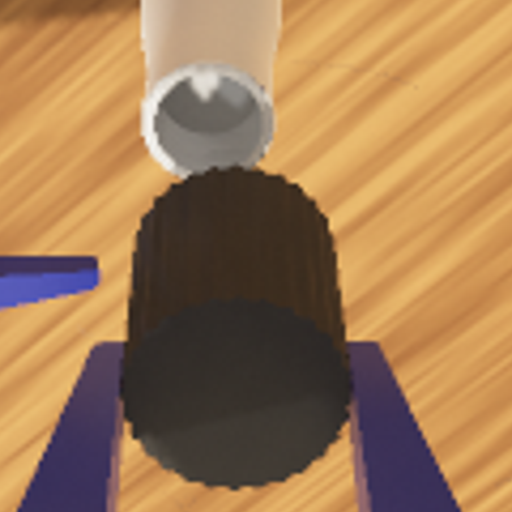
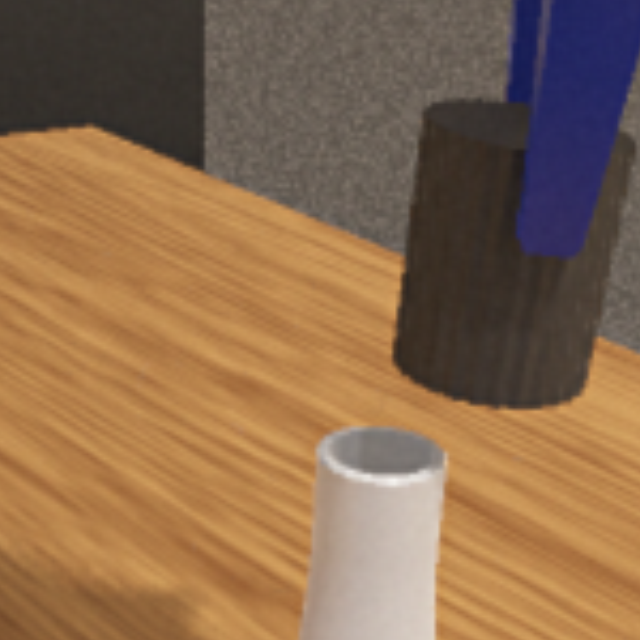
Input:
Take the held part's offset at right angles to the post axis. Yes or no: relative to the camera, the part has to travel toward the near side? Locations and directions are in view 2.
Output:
Yes
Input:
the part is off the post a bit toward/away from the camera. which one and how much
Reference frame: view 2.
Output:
away, 3.5 mm
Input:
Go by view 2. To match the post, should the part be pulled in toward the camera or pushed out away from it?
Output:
Pulled in
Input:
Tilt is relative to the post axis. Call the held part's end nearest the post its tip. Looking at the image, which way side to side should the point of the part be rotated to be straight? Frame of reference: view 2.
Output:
Right
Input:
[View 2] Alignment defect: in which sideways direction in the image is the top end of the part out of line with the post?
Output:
Right
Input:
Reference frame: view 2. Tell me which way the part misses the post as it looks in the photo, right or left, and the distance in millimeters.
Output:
Right, 10.4 millimeters
